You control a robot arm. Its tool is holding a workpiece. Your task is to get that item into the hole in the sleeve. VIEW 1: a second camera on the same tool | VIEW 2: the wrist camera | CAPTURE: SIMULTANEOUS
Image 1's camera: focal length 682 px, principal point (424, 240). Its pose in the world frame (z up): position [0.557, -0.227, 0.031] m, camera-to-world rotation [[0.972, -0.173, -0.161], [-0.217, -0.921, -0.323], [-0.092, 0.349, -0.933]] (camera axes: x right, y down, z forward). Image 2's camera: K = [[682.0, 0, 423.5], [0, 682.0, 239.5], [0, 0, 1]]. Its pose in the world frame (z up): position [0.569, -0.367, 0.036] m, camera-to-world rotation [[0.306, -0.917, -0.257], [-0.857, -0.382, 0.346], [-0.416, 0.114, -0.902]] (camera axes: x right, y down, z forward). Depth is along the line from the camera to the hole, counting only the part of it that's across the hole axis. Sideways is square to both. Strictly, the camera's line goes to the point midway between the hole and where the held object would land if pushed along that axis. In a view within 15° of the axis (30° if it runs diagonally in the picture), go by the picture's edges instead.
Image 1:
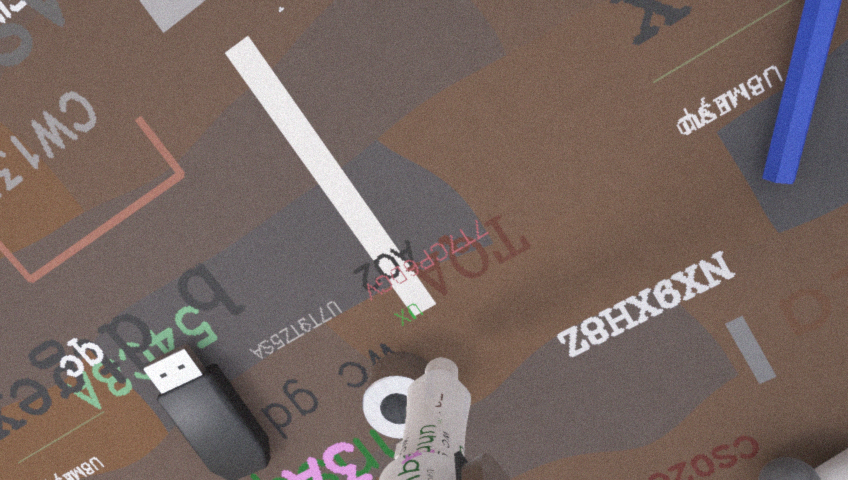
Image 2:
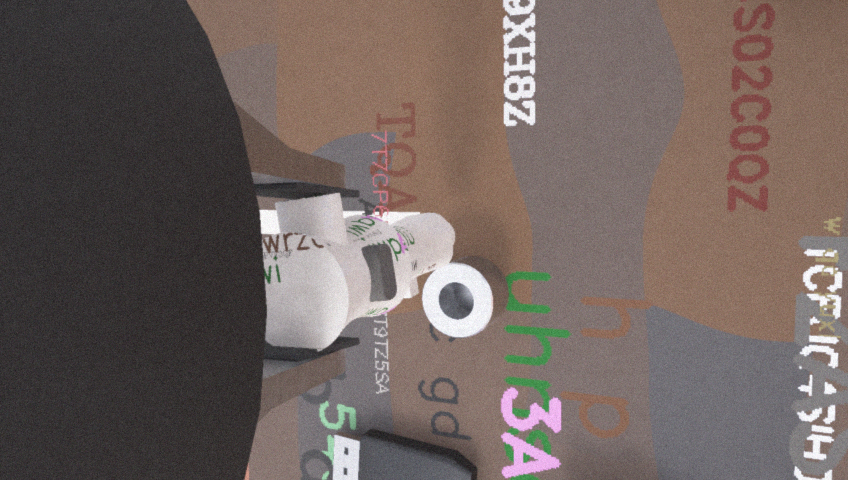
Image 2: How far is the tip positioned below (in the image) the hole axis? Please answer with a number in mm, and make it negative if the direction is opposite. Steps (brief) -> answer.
Tip at (439, 235), hole at (456, 300)
Gap along the axis ≈ 0.4 mm
Pushed straight in, it lands at (440, 235)
Its miss has a component of 66.6 px up in the image
Scale that way ≈ 4.11 px/mm
Offset = 66.6 / 4.11 = 16.2 mm
=> -16.2
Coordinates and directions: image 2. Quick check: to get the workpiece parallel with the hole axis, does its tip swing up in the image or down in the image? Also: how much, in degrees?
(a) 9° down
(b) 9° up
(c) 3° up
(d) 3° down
d
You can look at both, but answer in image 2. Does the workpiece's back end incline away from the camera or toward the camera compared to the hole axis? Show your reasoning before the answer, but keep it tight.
Tip at (439, 235)
50 mm back along its center line: (340, 275)
If it were straight, that would be at (328, 266)
The difference has a component of 7.5 px toward the camera
At about 4.78 px/mm, that's 7.5 / 4.78 = 1.6 mm
Its back end leans asin(1.6 / 50) = 2° that way, so its tip points away from the camera
=> Toward
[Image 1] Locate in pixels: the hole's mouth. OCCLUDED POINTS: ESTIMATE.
(398, 408)
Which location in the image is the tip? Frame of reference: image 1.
(442, 370)
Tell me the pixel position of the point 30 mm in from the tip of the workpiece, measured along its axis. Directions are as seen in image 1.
(432, 454)
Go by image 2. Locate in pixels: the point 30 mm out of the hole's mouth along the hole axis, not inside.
(401, 329)
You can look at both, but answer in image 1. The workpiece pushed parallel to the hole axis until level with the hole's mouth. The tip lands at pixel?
(442, 370)
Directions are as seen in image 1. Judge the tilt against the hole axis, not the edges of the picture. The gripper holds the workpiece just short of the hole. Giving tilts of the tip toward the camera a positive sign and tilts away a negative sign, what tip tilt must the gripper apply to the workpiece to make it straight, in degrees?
-3°
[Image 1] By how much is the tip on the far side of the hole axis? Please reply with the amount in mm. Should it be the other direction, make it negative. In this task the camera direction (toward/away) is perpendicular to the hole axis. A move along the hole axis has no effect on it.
-13.6
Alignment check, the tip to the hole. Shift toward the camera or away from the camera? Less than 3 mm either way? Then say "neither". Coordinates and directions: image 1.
Away
